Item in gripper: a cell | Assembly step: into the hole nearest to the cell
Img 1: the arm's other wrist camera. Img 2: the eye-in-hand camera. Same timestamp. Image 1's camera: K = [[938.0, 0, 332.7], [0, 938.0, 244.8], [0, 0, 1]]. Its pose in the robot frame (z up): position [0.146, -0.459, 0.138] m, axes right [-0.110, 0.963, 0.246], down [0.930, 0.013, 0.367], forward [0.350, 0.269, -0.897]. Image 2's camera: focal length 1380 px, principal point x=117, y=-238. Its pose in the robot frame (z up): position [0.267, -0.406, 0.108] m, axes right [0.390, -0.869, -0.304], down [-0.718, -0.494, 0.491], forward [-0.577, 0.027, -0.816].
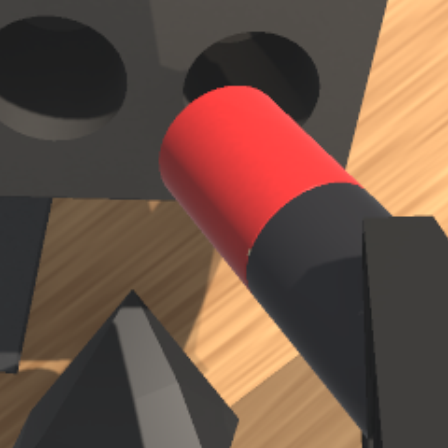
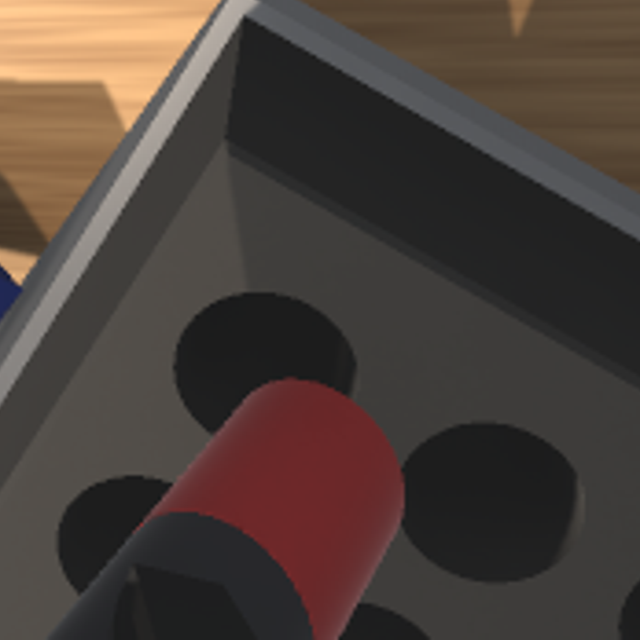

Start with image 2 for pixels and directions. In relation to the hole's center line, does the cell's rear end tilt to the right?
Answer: no
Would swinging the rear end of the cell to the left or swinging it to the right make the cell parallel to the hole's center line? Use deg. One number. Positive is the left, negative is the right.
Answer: -21
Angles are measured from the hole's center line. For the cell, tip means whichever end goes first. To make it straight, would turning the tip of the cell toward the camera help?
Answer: Yes
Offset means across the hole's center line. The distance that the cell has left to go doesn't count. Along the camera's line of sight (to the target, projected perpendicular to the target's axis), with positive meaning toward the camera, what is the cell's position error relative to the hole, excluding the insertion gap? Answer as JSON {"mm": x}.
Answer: {"mm": -1}
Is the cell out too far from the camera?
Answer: Yes
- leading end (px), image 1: x=220, y=145
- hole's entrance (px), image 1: x=252, y=92
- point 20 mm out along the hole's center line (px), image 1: x=278, y=207
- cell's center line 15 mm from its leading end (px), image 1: x=293, y=225
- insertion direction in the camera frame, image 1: [-0.19, -0.67, 0.72]
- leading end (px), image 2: x=316, y=467
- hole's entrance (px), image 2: x=265, y=374
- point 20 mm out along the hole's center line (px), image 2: x=252, y=556
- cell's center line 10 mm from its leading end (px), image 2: x=265, y=542
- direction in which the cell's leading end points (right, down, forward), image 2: [0.48, -0.08, 0.87]
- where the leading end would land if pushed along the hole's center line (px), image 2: x=316, y=392
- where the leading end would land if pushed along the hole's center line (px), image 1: x=212, y=97
